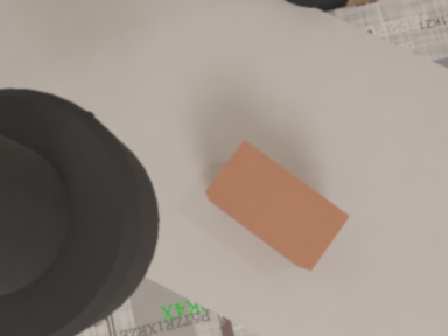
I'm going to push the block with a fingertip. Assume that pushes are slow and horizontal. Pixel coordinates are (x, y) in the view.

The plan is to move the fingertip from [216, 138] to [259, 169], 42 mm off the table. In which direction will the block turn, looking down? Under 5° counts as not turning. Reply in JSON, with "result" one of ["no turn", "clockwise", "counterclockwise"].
{"result": "clockwise"}
